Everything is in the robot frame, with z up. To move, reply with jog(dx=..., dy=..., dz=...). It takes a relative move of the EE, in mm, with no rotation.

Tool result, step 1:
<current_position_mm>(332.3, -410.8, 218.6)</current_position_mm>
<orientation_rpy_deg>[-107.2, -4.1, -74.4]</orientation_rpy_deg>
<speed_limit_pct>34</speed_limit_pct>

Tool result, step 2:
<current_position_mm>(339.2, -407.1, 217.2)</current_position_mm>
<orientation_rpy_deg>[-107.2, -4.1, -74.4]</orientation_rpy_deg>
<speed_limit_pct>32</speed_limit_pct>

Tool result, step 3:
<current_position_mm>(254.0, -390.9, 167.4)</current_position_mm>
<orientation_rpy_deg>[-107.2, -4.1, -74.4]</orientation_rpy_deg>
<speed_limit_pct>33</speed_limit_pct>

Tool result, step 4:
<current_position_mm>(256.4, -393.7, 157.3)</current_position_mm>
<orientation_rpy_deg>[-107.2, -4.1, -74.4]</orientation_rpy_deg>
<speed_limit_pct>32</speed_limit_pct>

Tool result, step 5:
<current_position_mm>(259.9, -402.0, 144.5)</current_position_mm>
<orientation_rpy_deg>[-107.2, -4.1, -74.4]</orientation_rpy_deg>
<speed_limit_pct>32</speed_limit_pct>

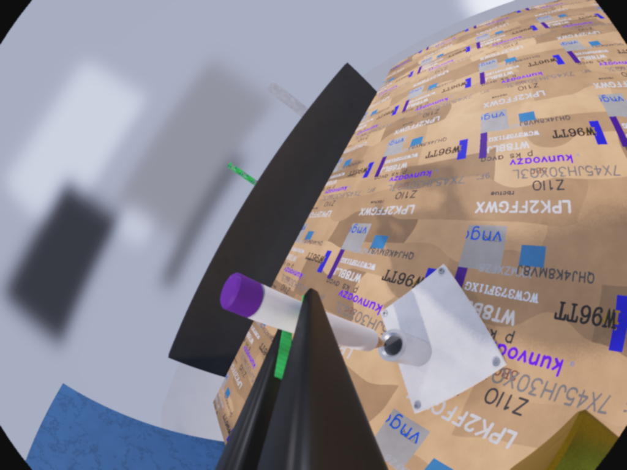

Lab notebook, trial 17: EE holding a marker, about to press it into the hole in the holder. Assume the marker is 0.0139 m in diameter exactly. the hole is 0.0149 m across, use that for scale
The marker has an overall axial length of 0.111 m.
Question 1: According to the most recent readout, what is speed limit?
32%

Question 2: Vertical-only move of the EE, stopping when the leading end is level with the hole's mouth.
jog(dx=0.0, dy=0.0, dz=-9.6)

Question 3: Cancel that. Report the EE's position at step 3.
(254.0, -390.9, 167.4)
